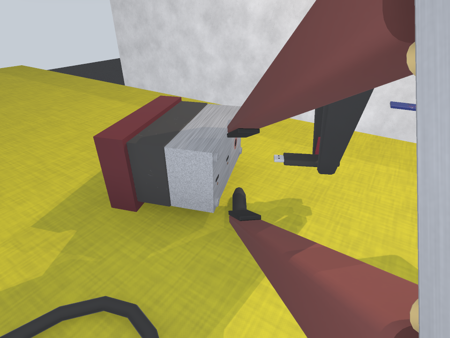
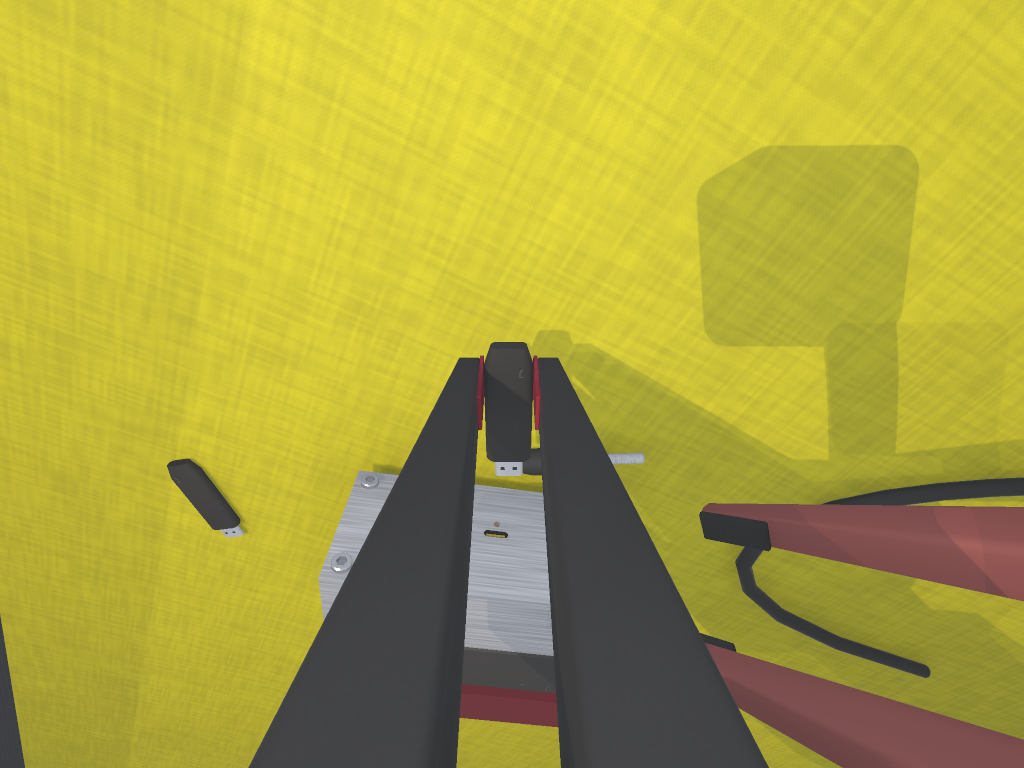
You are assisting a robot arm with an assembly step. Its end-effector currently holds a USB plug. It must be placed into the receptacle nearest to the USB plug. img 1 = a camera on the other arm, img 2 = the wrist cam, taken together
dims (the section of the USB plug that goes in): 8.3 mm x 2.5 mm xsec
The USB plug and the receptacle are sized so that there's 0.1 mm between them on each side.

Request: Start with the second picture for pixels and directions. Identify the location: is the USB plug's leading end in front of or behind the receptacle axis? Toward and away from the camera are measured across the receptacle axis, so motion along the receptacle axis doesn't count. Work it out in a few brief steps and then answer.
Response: The second picture: tip at (508,473), receptacle at (496,534)
The first picture: tip at (274,158), receptacle at (227,158)
Let g be the gap along the axis, d the offset away from the second picture's camera, and s the offset to the right in the second picture
s ≈ 0.2 mm
In the second picture it looks 18.0 mm out along the axis: 0.62 g + 0.78 d = 18.0
In the first picture it looks 33.6 mm out along the axis: 0.98 g + 0.08 d - 0.19 s = 33.6
Solving: g = 34.7 mm, d = -4.5 mm
Answer: in front
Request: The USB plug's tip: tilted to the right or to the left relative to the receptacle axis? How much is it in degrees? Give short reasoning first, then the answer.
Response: Tip at (508,473)
30 mm back along its center line: (508,393)
If it were straight, that would be at (524,394)
The difference has a component of 15.5 px to the left
At about 3.71 px/mm, that's 15.5 / 3.71 = 4.2 mm
Its tail end leans asin(4.2 / 30) = 8° that way, so its tip points to the right
Answer: right, 8 degrees
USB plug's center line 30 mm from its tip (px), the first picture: (316,160)
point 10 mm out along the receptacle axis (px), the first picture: (240,159)
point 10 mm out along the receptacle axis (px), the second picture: (499,515)
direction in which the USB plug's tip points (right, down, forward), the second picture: [0.00, 0.82, 0.57]
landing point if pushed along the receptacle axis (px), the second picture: (494,545)
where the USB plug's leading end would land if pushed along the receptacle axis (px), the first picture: (227,152)
